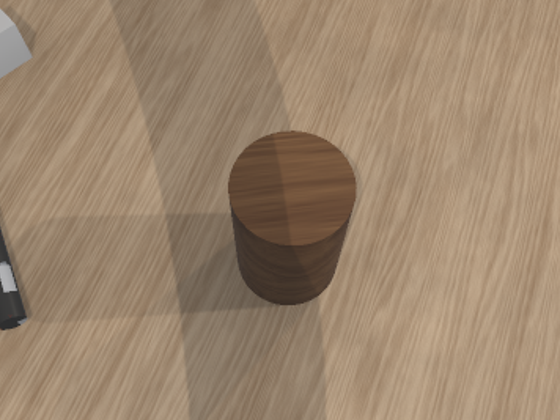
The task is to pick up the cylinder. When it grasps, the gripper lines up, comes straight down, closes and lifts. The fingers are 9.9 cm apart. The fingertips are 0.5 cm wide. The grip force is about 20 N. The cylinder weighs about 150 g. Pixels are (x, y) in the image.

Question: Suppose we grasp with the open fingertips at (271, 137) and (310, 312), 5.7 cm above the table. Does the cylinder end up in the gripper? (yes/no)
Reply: yes
